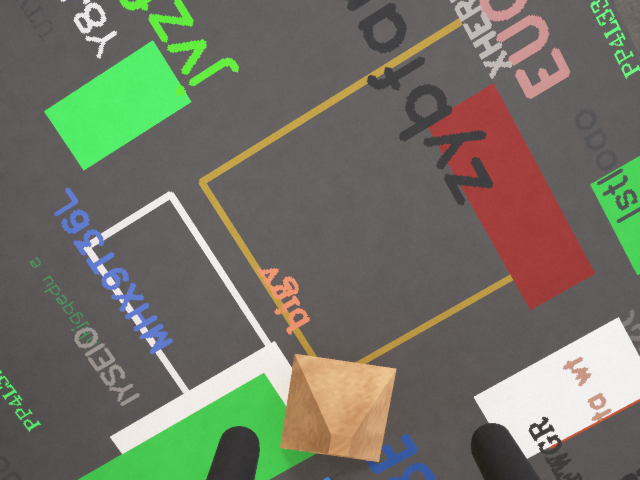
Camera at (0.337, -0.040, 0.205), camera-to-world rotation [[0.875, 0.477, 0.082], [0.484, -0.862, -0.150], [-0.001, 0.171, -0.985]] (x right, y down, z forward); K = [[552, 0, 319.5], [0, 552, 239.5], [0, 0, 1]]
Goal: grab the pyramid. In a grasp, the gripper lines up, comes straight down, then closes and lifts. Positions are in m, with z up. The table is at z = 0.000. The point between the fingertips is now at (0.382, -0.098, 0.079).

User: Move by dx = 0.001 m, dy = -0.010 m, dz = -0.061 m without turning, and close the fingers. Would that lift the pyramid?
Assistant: No
